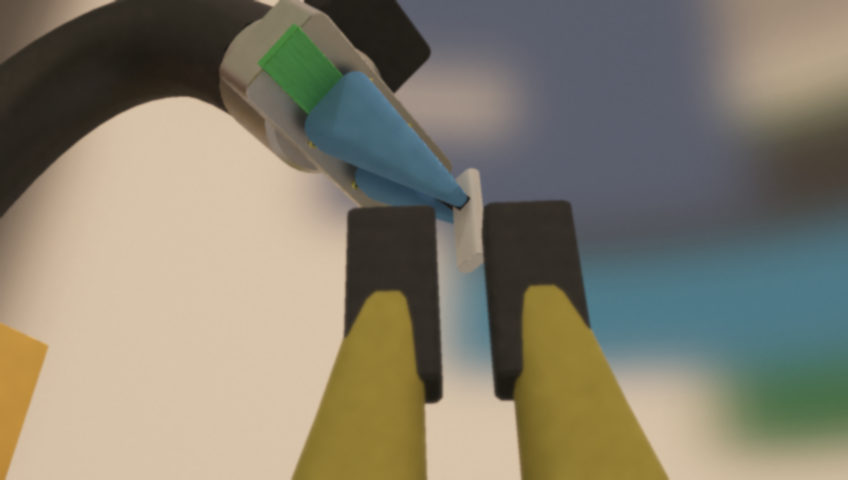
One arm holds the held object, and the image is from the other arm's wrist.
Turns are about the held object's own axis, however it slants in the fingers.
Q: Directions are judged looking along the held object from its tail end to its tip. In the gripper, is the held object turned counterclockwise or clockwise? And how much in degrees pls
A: 23.6° clockwise
